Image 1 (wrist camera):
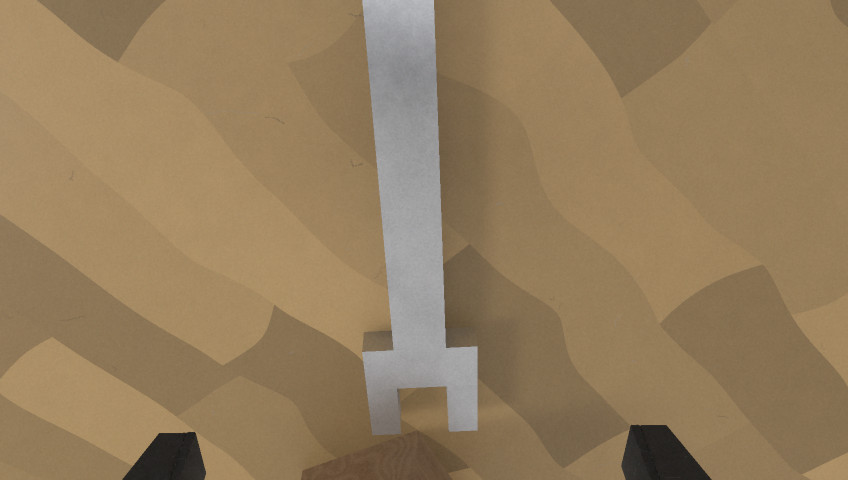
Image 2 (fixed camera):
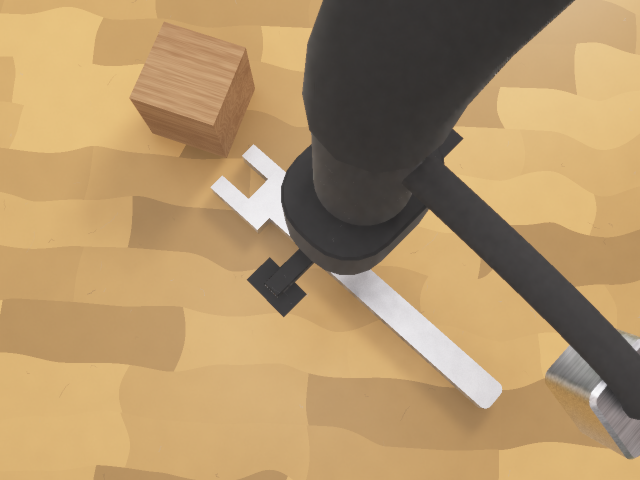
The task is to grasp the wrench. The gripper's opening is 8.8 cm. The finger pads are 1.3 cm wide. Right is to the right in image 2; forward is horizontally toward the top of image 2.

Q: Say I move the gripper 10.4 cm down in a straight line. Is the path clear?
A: Yes.
